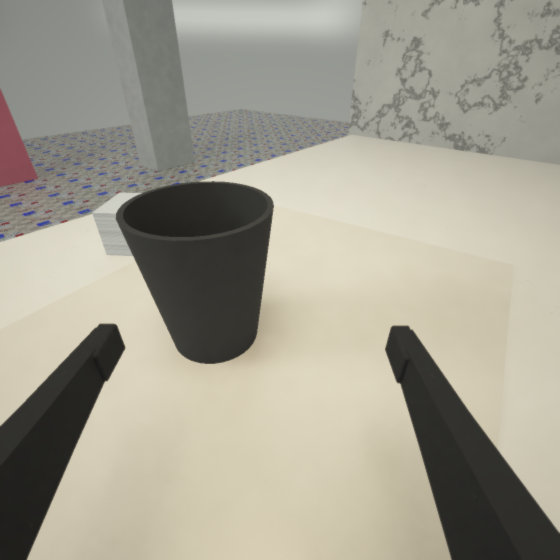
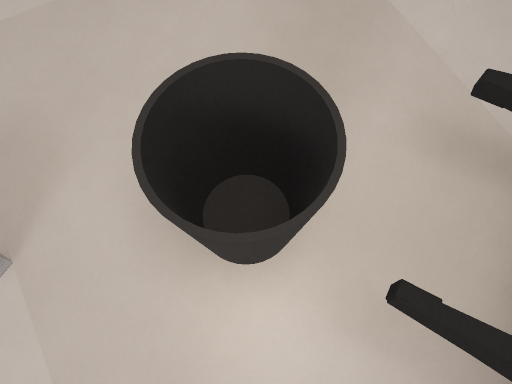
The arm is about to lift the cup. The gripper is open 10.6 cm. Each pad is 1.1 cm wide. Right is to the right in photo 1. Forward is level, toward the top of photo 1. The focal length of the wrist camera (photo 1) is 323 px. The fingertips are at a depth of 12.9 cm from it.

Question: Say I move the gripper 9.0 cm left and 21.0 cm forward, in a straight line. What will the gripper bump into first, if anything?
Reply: The cup

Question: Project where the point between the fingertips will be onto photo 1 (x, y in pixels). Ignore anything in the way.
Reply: (172, 176)

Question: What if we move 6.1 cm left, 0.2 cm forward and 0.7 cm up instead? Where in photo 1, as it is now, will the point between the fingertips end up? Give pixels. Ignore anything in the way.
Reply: (99, 320)

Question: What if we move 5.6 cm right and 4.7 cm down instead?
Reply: (374, 408)

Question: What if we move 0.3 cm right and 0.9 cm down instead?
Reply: (263, 352)
